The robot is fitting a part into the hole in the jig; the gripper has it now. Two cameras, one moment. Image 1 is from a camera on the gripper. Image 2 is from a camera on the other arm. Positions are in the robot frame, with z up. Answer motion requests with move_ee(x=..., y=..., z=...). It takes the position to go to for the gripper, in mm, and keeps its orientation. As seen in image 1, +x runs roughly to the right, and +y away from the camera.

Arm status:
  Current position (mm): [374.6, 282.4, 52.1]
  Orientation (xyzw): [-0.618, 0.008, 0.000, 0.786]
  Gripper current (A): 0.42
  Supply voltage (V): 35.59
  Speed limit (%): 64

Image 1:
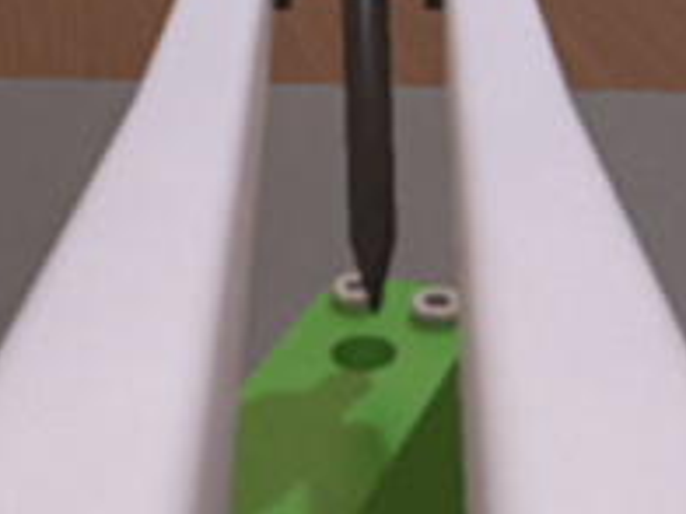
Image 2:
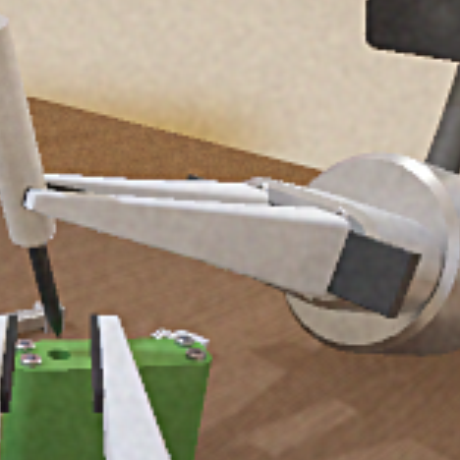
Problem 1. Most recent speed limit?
64%

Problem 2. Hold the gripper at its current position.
move_ee(x=374.6, y=282.4, z=52.1)
